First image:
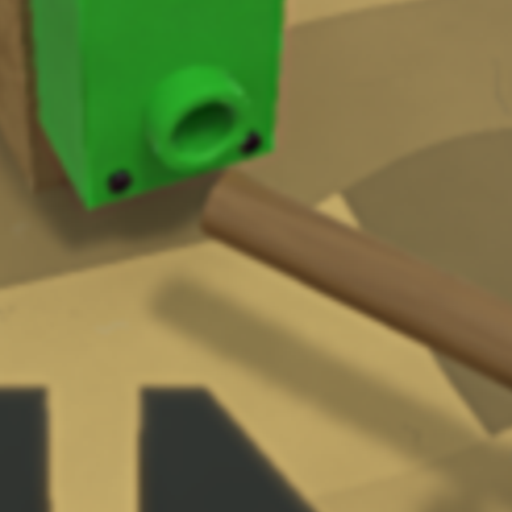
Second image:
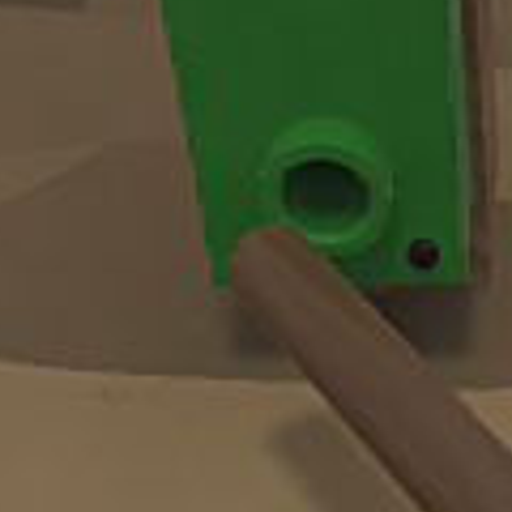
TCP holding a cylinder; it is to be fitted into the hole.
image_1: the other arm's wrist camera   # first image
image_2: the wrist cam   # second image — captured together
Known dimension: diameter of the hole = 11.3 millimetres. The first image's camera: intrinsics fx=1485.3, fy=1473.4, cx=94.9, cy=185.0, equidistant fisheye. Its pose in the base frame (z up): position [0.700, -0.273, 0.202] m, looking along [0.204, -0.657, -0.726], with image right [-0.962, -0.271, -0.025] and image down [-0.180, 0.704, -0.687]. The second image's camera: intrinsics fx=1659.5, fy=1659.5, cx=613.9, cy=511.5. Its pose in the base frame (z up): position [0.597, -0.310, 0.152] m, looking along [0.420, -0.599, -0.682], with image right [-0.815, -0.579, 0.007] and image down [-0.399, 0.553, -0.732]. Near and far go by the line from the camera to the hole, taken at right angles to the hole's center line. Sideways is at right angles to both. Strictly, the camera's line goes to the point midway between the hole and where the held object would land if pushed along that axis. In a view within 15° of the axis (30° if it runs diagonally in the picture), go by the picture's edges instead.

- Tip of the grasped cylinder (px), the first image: (221, 202)
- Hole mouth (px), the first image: (205, 132)
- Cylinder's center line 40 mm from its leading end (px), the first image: (455, 318)
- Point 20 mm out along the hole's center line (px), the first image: (260, 217)
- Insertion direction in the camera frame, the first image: [-0.37, -0.67, 0.65]
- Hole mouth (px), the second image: (324, 201)
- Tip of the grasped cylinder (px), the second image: (269, 264)
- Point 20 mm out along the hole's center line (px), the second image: (308, 293)
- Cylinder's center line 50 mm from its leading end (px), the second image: (476, 493)
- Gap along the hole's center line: 16.2 mm
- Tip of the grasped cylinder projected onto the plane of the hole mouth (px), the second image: (284, 191)
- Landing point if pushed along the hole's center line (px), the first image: (177, 133)
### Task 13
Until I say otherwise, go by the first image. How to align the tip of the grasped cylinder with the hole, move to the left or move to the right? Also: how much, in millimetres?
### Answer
Right, 3.9 mm
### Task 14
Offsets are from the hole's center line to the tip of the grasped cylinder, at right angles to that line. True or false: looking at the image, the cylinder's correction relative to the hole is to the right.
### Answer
True
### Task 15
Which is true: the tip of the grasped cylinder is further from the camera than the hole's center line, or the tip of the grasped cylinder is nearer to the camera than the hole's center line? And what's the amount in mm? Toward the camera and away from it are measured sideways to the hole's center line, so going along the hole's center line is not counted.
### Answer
Nearer, 3.4 mm
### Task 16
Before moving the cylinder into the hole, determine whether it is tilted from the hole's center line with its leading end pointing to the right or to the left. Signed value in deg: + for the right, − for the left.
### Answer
-29
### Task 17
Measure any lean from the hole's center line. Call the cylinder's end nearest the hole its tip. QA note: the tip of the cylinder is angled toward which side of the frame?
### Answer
Left
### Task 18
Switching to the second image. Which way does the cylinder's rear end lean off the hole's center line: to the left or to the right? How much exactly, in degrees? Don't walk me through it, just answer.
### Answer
Right, 30°
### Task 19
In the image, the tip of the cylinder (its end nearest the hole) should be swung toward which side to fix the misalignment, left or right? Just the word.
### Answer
right
